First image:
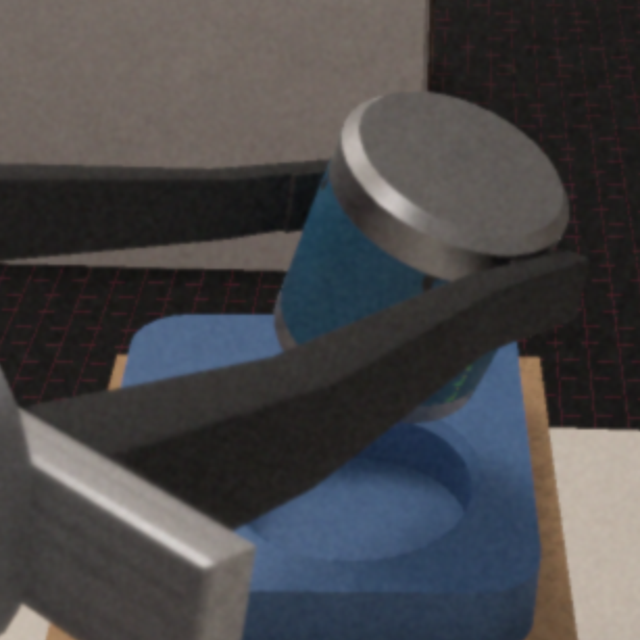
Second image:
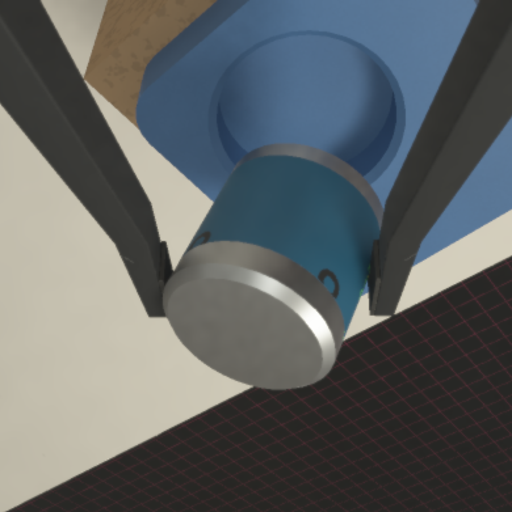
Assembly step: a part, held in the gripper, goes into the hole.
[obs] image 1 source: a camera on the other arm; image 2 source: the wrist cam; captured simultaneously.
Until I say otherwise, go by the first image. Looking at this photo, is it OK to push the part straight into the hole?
Not yet. Tilt the part's tail end 19° to the left and 9° further from the camera, pivoting on its leading end. Shift the part 3.8 mm to the left and 4.4 mm nearer to the camera. Then push it straight in.
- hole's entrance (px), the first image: (352, 474)
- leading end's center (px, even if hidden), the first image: (373, 350)
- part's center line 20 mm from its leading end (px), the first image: (414, 263)
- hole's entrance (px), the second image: (306, 126)
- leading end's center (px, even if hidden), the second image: (308, 206)
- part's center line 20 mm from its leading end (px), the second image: (278, 266)
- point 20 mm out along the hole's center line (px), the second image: (308, 174)
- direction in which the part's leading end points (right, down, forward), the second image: [0.34, -0.77, 0.54]
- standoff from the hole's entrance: 23.8 mm
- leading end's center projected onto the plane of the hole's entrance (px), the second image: (306, 147)
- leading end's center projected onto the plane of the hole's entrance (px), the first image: (373, 459)
